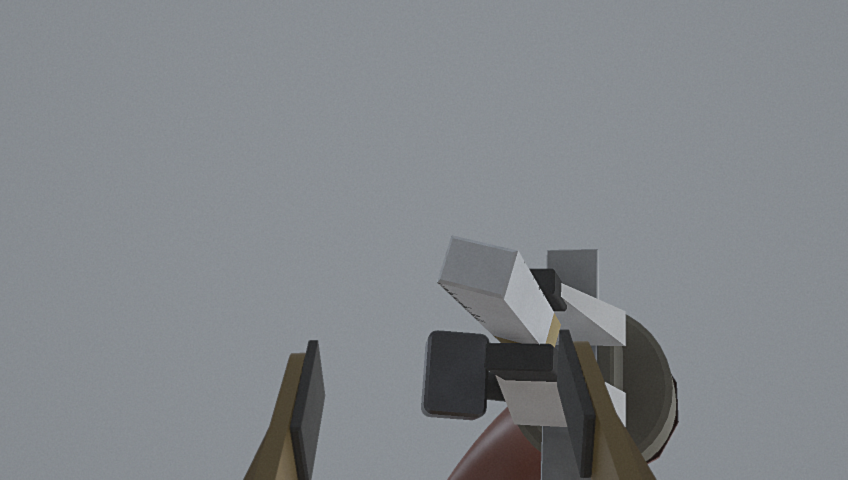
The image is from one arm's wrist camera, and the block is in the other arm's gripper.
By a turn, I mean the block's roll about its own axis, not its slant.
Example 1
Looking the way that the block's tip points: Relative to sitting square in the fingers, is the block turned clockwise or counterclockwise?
Counterclockwise

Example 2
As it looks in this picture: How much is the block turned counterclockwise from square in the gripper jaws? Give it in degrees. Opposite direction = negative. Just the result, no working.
-14

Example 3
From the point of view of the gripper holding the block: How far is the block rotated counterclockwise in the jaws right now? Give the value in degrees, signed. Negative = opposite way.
14

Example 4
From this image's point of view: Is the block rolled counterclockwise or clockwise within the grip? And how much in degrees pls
14° clockwise
